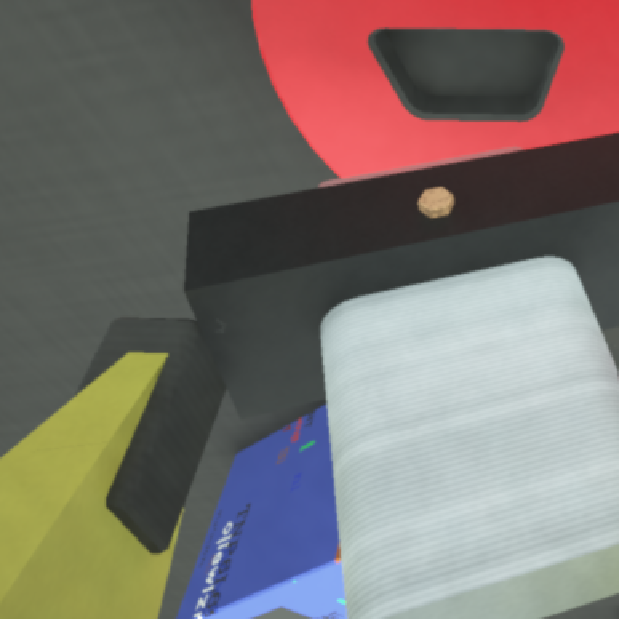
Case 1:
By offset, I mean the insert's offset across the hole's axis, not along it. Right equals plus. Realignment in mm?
1.9 mm
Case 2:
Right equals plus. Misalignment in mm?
-1.9 mm
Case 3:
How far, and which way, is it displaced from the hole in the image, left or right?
1.9 mm left
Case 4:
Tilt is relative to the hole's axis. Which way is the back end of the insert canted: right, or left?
It's canted right.
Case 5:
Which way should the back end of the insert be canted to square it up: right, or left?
It should be canted left.
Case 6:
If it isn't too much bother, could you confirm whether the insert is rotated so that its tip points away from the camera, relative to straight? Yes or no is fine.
Yes
